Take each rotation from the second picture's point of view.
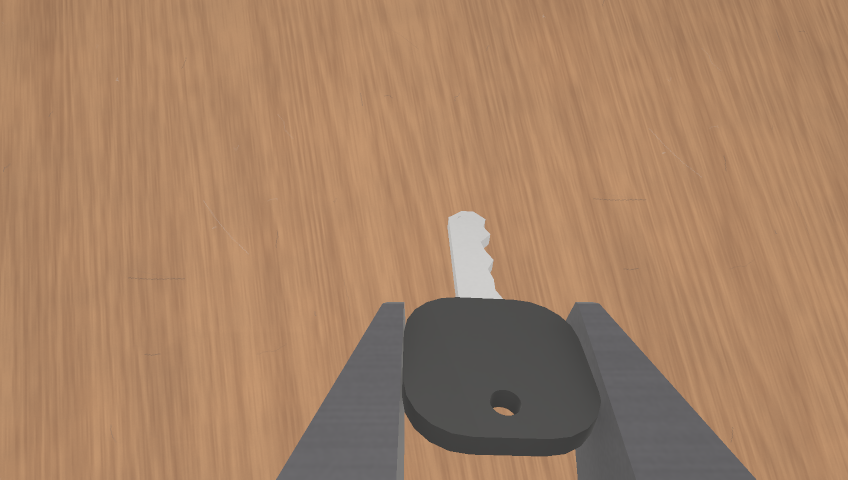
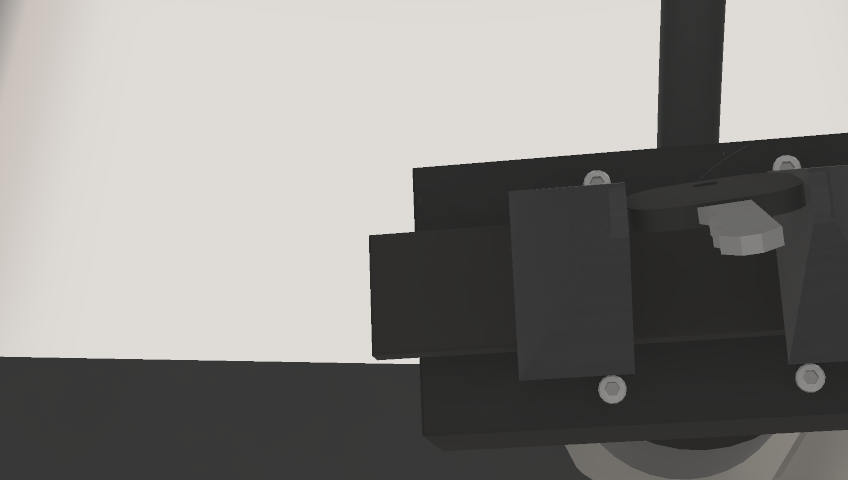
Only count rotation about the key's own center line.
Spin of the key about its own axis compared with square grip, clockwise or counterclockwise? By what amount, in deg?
counterclockwise, 4.2°
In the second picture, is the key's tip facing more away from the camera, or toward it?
toward
